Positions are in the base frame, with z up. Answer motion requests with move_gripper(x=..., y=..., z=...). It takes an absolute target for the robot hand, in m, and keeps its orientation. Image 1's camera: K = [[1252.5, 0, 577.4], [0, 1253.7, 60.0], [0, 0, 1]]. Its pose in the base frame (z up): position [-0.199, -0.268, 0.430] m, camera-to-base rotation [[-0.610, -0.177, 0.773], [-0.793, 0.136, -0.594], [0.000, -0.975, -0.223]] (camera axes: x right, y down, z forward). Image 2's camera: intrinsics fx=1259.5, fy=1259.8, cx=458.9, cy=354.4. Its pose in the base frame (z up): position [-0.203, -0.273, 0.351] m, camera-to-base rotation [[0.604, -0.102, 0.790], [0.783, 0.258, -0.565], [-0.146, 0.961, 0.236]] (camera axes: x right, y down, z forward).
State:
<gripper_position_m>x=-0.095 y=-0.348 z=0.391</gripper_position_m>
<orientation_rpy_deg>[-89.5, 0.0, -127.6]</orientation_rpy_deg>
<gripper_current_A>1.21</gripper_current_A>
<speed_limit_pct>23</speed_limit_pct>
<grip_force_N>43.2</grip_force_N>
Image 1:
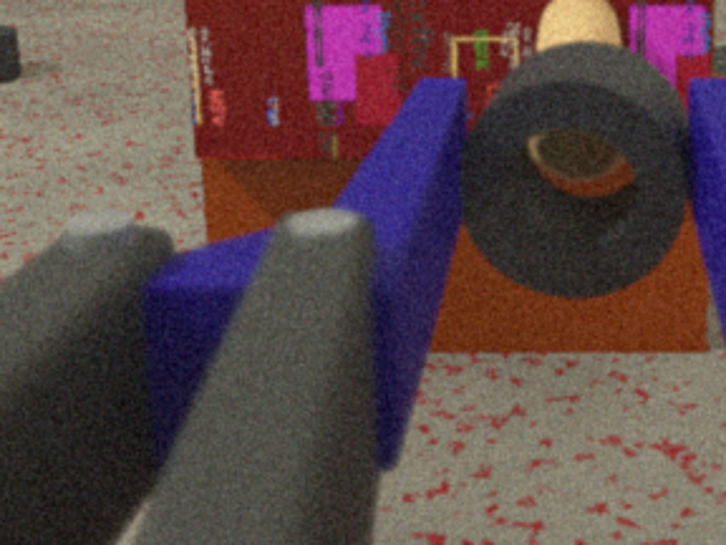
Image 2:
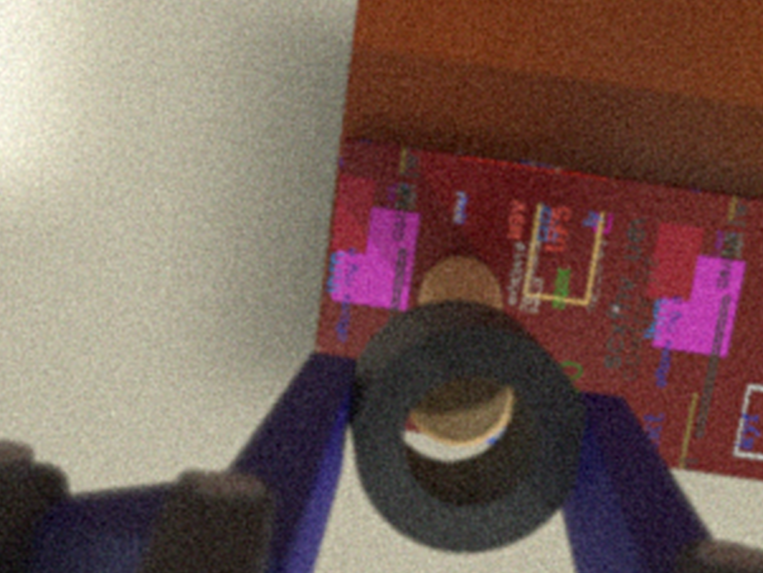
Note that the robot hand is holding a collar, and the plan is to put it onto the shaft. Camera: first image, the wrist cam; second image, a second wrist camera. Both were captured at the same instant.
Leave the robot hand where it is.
move_gripper(x=-0.095, y=-0.348, z=0.391)
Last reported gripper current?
1.21 A
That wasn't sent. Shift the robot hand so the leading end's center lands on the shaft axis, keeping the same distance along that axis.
move_gripper(x=-0.094, y=-0.347, z=0.391)
